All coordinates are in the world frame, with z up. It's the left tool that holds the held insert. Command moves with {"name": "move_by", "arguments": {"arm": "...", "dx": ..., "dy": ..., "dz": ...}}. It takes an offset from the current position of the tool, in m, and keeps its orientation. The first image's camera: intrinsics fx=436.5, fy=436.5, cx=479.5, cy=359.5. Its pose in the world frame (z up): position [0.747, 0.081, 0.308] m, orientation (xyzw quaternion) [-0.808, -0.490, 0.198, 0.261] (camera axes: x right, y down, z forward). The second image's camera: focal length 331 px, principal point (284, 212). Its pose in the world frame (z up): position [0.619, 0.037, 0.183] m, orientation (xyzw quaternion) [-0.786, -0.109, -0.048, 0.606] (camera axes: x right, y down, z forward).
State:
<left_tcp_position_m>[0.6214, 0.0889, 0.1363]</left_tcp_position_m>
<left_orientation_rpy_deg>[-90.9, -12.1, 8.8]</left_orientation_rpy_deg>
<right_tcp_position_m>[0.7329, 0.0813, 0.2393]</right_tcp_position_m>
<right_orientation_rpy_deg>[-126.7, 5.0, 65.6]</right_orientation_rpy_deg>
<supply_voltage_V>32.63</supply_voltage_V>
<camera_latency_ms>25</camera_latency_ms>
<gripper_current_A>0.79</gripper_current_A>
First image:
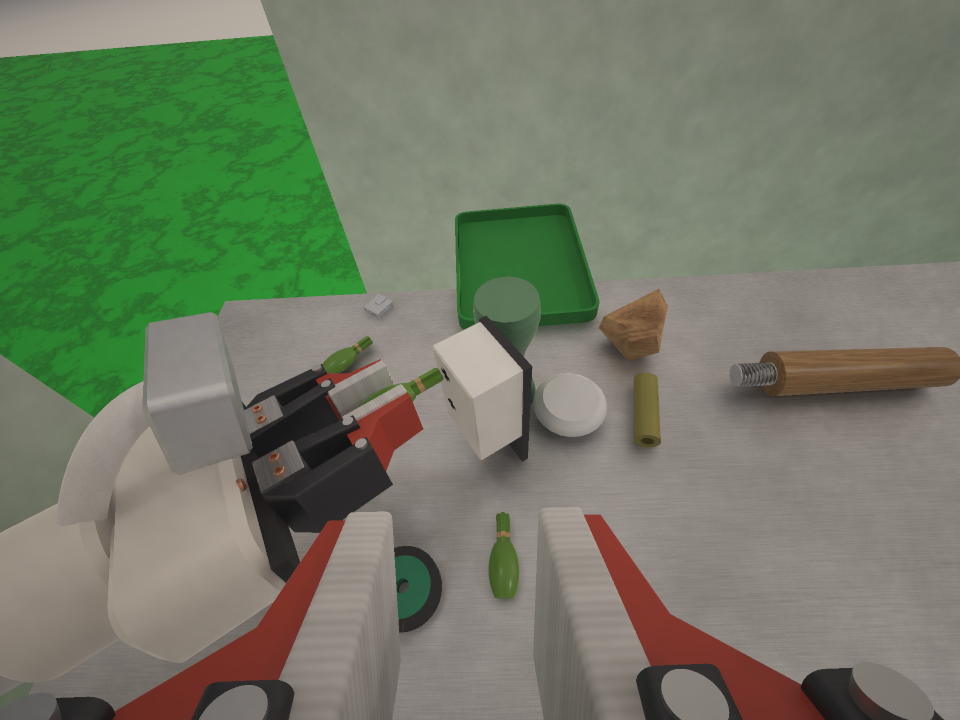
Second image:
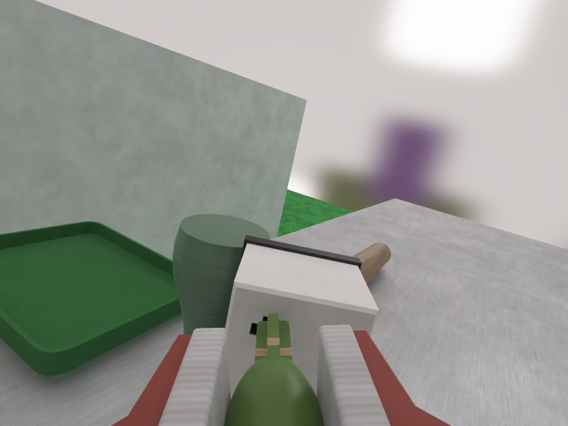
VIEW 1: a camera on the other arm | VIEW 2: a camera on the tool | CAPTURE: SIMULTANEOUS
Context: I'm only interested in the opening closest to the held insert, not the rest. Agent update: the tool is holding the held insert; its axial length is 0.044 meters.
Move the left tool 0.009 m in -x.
{"name": "move_by", "arguments": {"arm": "left", "dx": -0.0090, "dy": 0.0000, "dz": 0.0000}}
